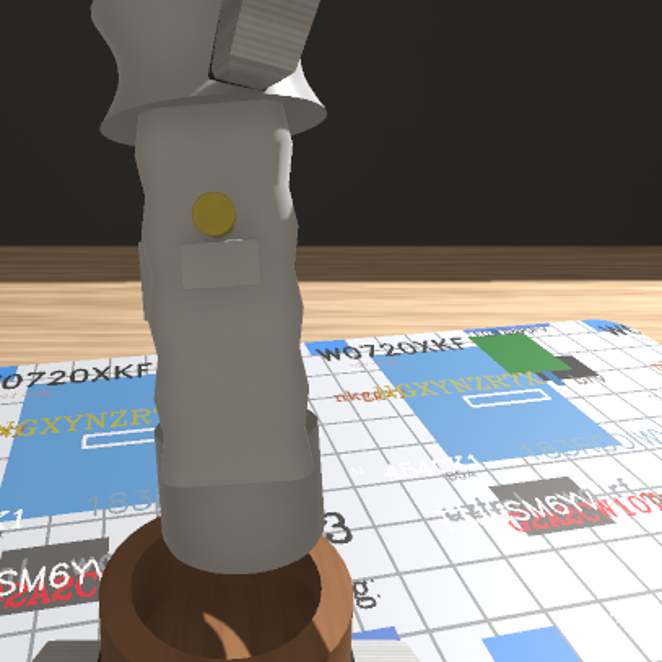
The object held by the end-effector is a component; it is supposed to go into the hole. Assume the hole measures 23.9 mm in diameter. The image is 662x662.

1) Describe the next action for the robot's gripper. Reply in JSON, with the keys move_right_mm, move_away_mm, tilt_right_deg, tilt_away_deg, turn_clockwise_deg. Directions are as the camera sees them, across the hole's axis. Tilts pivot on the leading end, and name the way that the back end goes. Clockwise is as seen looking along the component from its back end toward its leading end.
{"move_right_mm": -2.3, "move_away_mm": -3.0, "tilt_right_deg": 4, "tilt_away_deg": -9, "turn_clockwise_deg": 0}
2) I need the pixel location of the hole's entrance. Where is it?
(226, 576)
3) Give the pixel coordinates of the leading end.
(243, 529)
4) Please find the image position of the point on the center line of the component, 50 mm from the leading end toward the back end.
(215, 144)
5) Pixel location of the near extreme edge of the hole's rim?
(224, 659)
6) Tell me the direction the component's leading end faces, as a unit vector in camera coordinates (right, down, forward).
[0.07, 1.00, 0.03]
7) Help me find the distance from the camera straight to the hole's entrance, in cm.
8.0 cm
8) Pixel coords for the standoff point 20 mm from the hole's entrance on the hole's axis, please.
(226, 429)
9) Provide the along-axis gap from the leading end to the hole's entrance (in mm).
5 mm
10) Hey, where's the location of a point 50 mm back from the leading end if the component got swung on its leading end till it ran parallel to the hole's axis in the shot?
(246, 135)
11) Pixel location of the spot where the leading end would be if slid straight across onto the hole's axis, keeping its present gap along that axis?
(226, 544)
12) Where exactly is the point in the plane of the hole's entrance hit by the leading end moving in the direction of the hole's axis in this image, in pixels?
(243, 560)
